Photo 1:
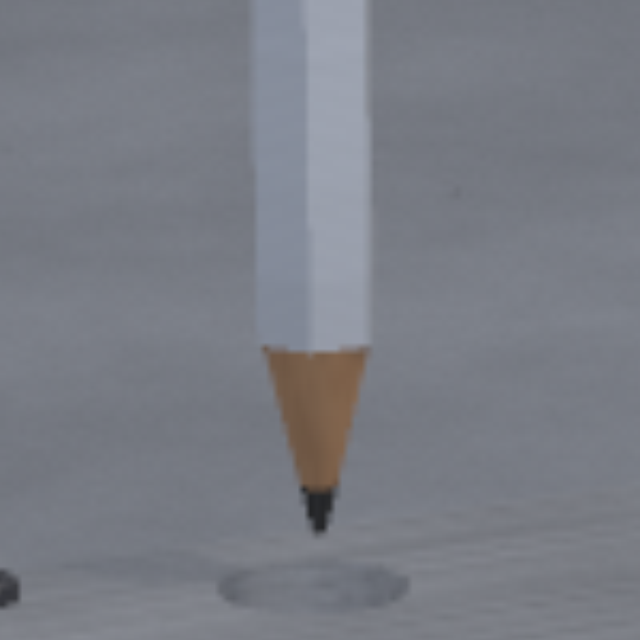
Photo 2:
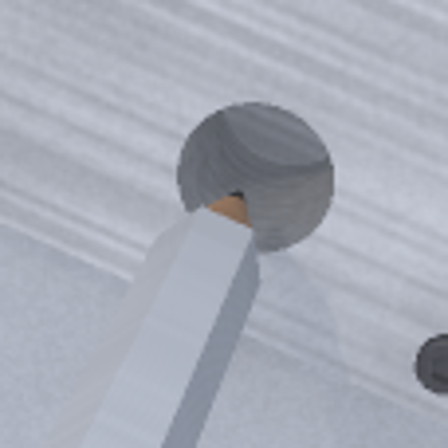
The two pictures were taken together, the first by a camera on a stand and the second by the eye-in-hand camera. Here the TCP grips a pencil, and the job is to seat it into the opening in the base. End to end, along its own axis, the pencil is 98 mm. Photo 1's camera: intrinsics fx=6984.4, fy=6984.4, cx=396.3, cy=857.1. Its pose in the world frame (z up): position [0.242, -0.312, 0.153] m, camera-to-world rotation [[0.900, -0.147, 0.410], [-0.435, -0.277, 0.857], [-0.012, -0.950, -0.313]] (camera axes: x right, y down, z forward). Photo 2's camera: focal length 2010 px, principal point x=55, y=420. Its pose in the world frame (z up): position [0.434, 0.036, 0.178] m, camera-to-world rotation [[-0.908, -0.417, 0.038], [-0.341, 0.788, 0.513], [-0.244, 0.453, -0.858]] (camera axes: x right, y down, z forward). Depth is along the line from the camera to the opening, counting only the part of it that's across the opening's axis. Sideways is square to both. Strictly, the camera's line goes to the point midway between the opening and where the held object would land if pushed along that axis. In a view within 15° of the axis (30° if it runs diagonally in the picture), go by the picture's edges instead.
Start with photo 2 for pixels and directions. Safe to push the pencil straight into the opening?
Yes. It's lined up and straight, so slide it straight in.
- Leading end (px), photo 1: x=319, y=531
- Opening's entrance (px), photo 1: x=313, y=587
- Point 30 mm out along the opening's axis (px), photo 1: x=306, y=151
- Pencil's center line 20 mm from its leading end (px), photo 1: x=314, y=242
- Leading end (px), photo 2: x=238, y=195
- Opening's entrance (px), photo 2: x=255, y=179
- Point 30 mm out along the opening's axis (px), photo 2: x=187, y=329
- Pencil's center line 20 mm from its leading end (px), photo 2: x=192, y=294
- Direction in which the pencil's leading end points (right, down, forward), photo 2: [0.24, -0.45, 0.86]
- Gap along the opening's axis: 3.7 mm
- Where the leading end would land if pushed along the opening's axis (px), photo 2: x=245, y=179
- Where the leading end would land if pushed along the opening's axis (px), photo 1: x=320, y=584
